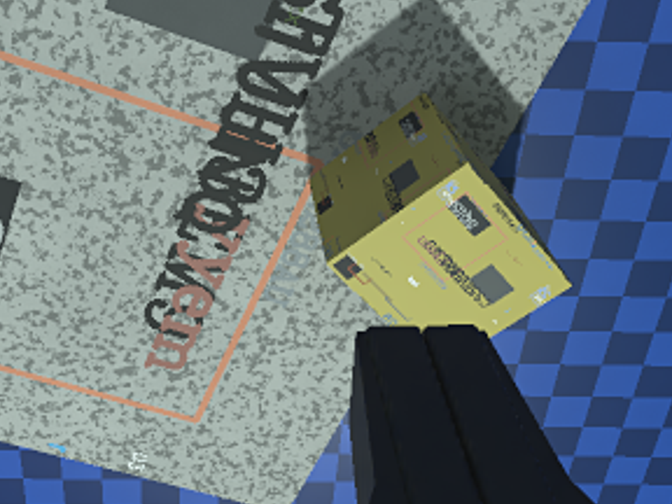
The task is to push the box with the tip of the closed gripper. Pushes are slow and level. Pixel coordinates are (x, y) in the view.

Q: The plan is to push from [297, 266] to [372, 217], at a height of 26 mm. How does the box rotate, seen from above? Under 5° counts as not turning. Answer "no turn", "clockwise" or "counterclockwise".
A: clockwise
